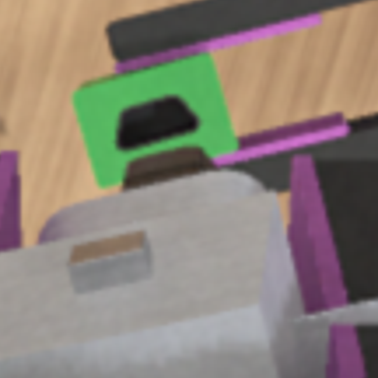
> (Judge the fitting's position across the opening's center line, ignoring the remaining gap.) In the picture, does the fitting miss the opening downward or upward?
It misses upward in the picture.

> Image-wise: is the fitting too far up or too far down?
Too far up

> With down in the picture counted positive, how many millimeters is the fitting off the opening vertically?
-1.5 mm

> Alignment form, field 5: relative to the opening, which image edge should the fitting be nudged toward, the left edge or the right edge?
Left edge

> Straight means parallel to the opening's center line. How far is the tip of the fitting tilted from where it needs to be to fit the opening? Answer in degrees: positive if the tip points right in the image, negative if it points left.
+2°

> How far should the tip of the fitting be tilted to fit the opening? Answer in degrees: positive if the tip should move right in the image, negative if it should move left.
-2°

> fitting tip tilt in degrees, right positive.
2

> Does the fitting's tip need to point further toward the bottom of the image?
Yes

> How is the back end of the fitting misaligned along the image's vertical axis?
Tilted down
